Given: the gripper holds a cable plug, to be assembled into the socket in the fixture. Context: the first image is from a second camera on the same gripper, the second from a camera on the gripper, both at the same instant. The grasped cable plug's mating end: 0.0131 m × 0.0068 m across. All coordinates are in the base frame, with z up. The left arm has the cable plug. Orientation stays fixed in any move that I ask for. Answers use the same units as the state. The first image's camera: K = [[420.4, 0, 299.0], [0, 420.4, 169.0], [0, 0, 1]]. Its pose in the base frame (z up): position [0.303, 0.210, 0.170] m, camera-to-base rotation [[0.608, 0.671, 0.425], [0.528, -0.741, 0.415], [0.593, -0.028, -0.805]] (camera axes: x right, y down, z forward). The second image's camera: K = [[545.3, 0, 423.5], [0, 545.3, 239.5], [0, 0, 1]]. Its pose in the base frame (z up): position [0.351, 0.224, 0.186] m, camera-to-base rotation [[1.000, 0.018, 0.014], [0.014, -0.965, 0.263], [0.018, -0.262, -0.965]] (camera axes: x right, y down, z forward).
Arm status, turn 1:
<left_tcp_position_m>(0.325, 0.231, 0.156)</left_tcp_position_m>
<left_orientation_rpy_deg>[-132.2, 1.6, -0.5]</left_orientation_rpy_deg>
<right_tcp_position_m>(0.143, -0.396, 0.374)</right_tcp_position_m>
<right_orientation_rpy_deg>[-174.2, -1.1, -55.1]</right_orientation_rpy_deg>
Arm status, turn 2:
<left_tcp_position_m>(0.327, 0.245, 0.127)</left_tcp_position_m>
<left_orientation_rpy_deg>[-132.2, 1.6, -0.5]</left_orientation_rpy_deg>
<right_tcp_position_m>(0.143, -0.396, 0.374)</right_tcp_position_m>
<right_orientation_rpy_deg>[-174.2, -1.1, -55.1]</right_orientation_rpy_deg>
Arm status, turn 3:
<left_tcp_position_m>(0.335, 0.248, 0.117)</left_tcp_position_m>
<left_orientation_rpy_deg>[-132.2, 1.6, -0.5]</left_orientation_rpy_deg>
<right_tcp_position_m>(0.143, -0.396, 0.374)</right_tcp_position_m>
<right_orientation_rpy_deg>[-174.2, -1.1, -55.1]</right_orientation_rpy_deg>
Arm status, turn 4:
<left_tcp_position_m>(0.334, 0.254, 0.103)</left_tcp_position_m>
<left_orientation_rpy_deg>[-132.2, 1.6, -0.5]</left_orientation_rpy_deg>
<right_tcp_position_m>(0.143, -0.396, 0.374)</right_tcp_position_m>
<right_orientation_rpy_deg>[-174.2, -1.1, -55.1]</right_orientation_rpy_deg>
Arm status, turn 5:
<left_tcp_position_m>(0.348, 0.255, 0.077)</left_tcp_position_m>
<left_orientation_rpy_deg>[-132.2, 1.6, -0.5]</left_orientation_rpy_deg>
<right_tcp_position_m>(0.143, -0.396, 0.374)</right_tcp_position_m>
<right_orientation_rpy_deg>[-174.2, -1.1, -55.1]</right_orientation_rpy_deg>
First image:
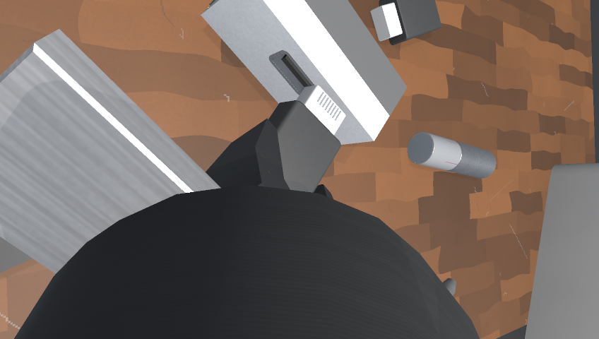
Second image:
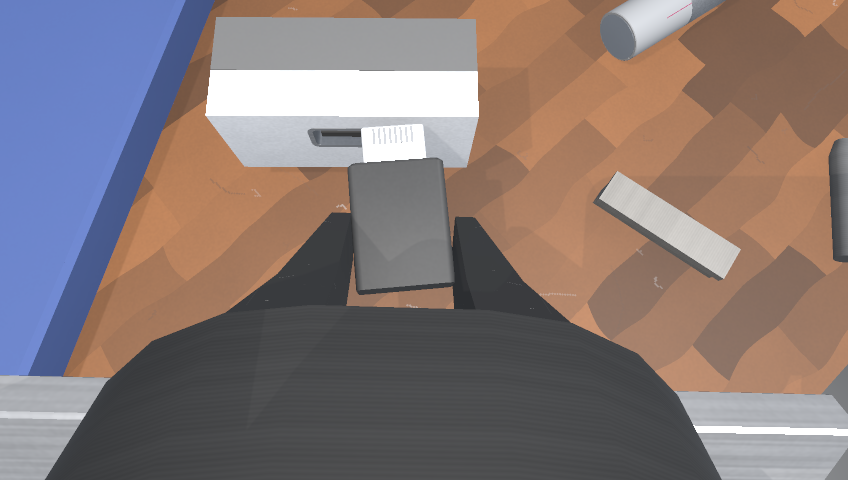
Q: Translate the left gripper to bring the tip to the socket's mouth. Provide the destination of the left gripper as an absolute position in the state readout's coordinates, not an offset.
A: (0.337, 0.256, 0.072)
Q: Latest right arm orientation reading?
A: [-174.2, -1.1, -55.1]
